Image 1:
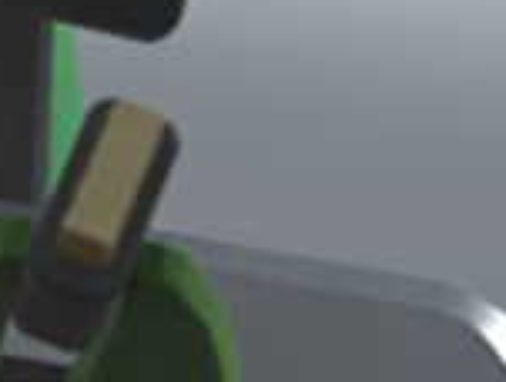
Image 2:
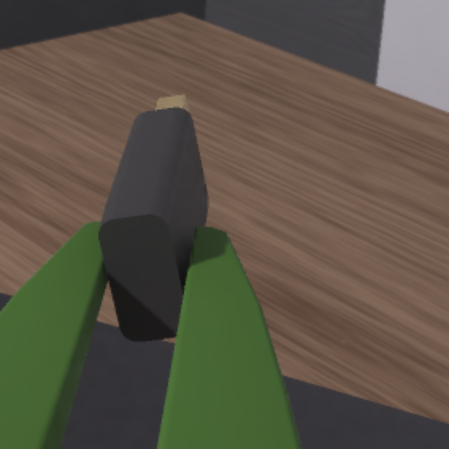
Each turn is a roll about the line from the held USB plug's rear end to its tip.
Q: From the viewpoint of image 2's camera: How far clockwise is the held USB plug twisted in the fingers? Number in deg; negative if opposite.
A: -12

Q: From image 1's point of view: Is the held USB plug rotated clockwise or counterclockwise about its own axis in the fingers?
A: clockwise
